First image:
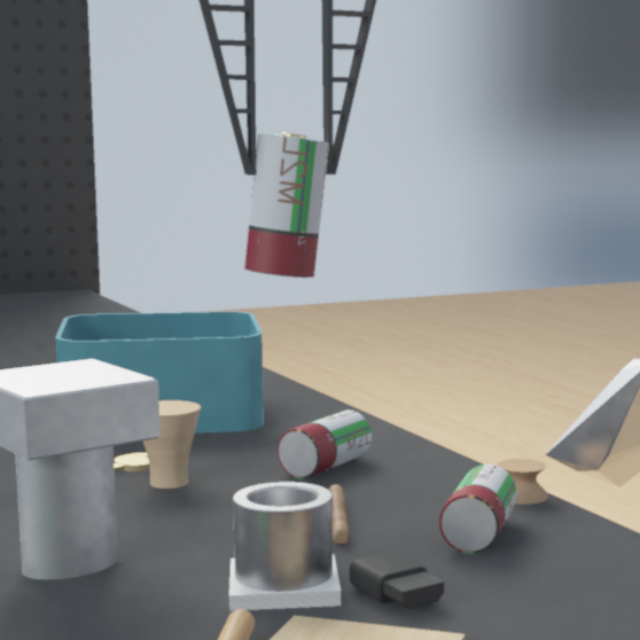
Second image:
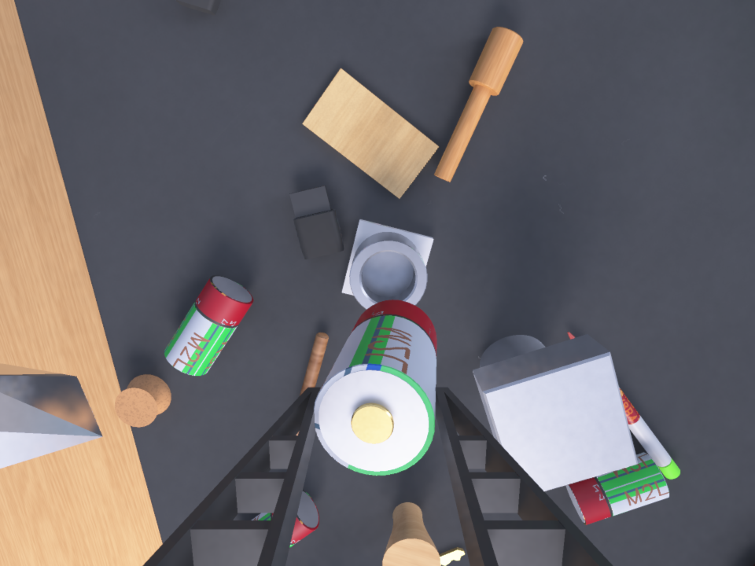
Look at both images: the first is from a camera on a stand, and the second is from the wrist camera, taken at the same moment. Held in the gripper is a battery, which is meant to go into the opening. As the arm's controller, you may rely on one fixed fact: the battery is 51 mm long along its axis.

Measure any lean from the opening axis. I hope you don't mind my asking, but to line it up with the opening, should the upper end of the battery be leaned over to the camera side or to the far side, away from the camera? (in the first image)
Camera side

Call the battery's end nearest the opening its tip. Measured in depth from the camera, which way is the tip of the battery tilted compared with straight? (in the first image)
Toward the camera

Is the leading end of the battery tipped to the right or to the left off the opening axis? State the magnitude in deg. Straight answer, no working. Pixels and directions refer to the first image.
7 deg left

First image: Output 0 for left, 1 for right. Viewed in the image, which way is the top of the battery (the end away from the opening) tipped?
1
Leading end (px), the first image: (279, 273)
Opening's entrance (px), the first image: (282, 495)
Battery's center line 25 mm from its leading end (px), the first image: (286, 206)
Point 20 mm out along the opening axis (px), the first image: (282, 445)
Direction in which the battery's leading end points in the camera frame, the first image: [-0.13, 0.98, 0.15]
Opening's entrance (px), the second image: (388, 278)
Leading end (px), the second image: (394, 339)
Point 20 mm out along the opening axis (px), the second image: (389, 288)
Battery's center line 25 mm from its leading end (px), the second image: (385, 372)
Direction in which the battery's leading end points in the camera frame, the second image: [0.13, -0.22, 0.97]
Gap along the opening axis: 86.0 mm
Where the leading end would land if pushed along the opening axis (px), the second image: (388, 278)
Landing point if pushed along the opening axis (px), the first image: (282, 495)
